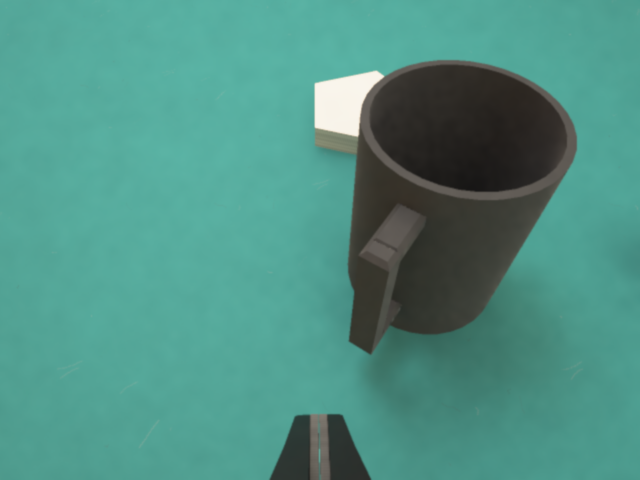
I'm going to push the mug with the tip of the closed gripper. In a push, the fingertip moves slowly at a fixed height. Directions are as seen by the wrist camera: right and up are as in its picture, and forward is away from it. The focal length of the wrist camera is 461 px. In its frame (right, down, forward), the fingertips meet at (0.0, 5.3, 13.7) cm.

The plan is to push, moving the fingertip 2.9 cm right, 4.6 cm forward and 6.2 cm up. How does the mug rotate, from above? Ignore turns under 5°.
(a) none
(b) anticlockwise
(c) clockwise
c

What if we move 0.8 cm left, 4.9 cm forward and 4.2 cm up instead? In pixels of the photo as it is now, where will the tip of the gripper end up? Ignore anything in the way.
(298, 269)

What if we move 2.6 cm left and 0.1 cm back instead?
(231, 420)

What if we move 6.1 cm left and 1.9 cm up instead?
(114, 355)

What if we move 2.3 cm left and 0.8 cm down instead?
(243, 444)
